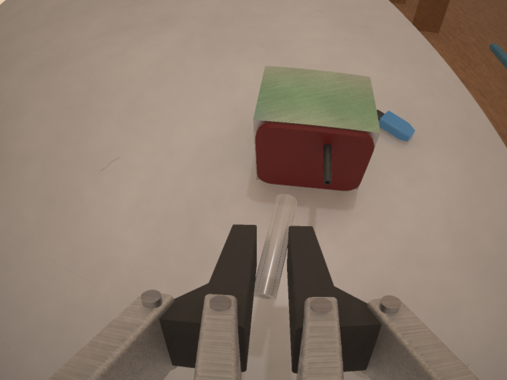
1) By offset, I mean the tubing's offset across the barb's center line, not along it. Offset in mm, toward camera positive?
15 mm
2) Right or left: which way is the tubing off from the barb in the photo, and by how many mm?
Left, 15 mm
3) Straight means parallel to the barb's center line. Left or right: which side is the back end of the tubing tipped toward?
Left
